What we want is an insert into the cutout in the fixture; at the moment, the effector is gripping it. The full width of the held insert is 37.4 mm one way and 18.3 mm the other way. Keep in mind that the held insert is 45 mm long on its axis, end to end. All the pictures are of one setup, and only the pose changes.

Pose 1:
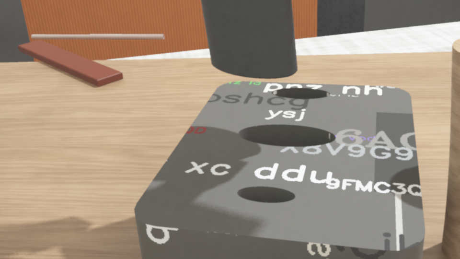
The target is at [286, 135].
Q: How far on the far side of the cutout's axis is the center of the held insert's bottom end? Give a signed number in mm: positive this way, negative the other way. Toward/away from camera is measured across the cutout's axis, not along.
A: 4.2
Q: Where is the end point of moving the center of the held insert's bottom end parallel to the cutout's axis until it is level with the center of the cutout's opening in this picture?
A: [255, 131]

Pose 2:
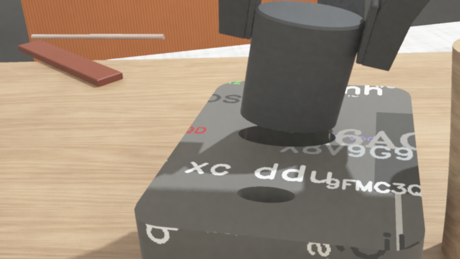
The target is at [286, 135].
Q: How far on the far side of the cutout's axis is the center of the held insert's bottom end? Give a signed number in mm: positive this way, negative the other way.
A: 3.5
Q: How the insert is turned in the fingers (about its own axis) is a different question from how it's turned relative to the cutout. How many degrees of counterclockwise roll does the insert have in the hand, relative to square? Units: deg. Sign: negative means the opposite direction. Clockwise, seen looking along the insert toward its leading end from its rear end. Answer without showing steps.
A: 12
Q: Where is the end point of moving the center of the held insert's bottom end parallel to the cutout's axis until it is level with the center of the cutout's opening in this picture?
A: [288, 131]

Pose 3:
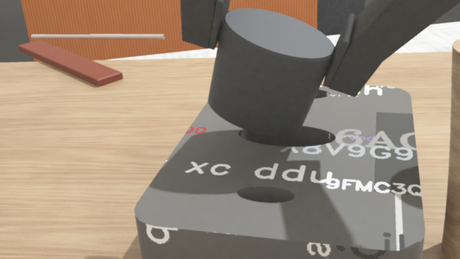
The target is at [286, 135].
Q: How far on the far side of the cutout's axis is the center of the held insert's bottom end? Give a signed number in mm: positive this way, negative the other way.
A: 1.9
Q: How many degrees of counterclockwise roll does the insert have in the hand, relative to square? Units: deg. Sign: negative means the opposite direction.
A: 0
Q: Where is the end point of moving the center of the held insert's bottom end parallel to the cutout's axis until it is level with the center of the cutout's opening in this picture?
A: [255, 133]

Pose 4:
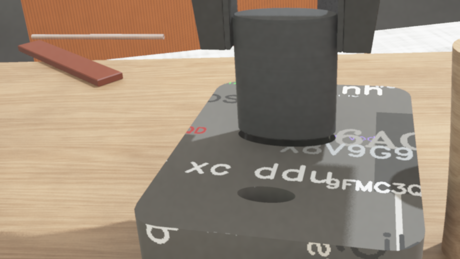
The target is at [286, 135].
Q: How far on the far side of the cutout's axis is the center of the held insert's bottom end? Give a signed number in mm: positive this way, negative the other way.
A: 0.0
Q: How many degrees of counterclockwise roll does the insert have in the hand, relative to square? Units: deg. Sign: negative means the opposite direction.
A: 0
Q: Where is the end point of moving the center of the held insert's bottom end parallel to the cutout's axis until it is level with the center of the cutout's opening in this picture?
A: [286, 135]

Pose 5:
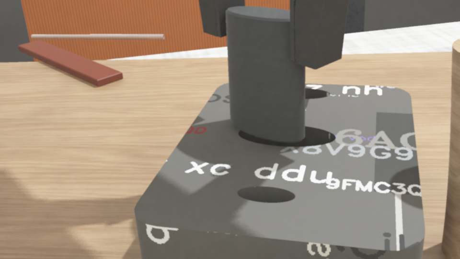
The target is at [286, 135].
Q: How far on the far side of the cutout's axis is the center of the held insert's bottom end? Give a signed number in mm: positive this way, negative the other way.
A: 2.7
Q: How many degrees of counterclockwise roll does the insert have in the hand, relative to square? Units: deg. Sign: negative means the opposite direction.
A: 0
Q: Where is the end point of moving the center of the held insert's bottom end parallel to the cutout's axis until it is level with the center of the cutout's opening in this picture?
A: [266, 132]

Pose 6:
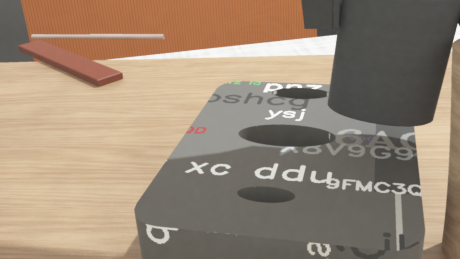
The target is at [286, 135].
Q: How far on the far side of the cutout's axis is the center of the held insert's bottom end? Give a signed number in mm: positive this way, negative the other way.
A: -2.5
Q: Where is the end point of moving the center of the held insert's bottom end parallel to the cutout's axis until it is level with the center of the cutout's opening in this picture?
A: [377, 140]

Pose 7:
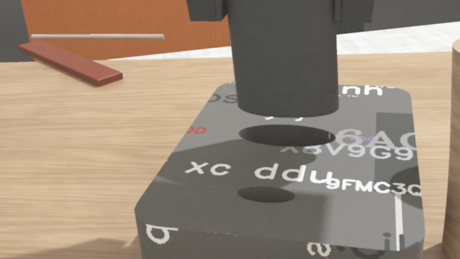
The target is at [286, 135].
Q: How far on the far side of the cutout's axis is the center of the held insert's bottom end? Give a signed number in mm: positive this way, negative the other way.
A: -8.5
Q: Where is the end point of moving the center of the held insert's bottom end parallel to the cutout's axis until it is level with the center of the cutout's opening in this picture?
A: [287, 145]

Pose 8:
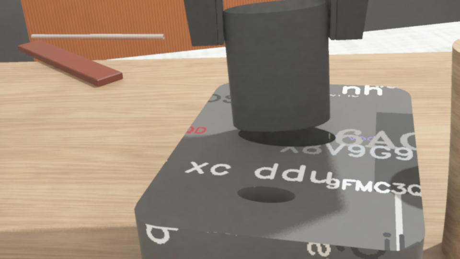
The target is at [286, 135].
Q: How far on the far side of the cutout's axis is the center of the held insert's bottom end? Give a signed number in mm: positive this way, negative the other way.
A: 2.4
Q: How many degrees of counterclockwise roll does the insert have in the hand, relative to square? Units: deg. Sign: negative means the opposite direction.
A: 0
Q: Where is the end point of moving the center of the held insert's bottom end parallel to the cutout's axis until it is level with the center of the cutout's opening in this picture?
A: [281, 132]
